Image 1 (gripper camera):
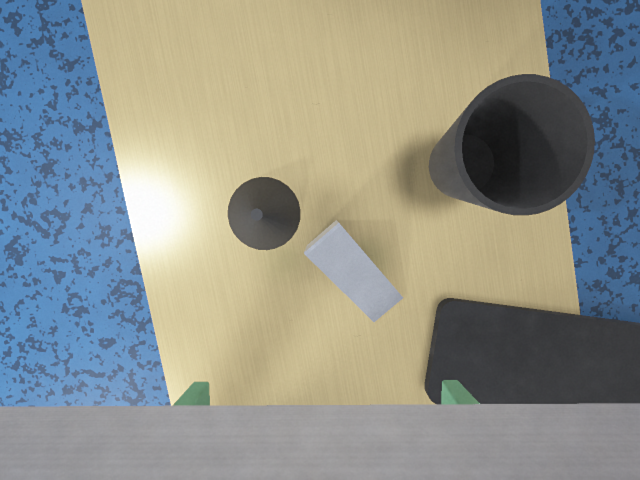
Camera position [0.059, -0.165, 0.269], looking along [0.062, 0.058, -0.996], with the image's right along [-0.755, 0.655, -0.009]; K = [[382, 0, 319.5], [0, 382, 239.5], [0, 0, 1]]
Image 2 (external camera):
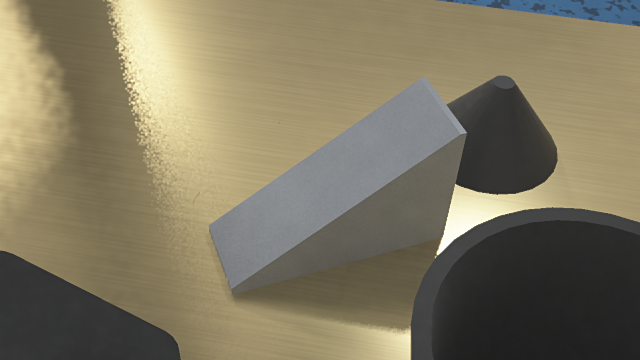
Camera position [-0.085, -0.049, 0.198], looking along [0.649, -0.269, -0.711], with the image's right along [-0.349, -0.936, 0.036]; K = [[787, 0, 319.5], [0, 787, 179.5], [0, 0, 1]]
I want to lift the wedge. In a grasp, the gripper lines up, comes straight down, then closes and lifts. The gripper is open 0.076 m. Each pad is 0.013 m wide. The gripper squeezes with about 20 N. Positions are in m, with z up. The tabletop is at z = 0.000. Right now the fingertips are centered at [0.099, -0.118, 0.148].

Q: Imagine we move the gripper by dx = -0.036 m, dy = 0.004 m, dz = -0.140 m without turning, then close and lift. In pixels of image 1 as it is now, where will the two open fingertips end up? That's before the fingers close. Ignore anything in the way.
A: [312, 269] and [423, 268]

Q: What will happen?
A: It's held firmly, and lifts cleanly.
